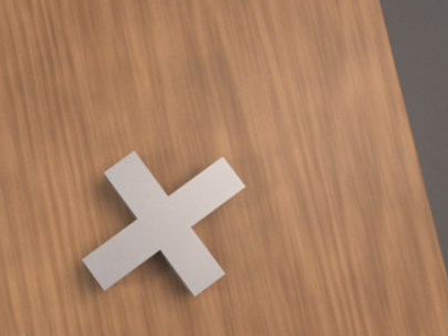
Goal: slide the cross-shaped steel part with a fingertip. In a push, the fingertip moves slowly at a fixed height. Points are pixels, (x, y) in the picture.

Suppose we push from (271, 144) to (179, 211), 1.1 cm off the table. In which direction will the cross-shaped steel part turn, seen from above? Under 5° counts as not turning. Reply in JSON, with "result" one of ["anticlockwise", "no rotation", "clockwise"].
{"result": "no rotation"}
